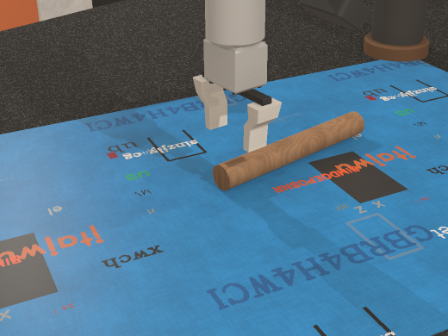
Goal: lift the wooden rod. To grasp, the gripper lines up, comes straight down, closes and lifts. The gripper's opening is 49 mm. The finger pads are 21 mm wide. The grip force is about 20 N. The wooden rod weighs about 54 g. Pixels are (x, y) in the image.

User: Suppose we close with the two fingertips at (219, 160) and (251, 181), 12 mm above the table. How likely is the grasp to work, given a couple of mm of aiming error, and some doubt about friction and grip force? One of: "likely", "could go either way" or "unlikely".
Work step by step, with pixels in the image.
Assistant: Way in: clear.
The fingers overlap it by 13 mm from their tips.
Width at the pads: 25 mm
Once gripped, the pads press on it head-on.
Weight: about 54 g
Center of mass: (293, 148), 74 mm horizontally from the middle of where it's gripped
The pads can hold that.
Answer: likely
